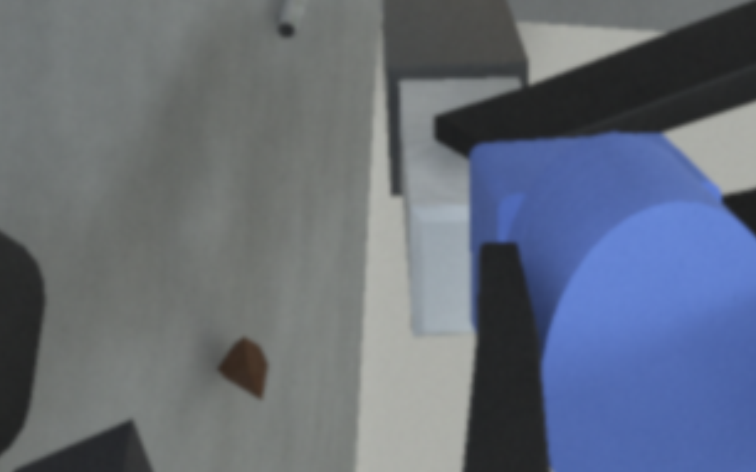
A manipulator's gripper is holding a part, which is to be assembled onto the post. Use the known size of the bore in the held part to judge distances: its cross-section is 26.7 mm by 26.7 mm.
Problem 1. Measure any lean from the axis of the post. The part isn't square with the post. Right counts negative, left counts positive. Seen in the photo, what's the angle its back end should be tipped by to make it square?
6°
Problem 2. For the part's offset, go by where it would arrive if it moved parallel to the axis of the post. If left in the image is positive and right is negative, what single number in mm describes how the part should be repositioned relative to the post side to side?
+15 mm
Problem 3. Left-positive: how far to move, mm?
15 mm
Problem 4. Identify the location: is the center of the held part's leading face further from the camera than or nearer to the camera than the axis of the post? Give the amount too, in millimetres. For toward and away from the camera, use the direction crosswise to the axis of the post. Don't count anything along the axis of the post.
Nearer, 11 mm
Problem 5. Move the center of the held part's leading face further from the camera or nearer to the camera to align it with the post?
Further
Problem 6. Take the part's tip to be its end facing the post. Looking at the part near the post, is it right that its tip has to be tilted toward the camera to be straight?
Yes
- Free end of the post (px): (485, 276)
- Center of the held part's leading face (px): (568, 233)
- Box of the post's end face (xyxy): [422, 218, 548, 332]
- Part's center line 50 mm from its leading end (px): (664, 380)
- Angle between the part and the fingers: 7°
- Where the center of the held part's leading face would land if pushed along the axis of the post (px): (555, 195)
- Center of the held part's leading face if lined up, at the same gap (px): (492, 319)
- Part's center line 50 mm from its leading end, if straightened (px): (625, 410)
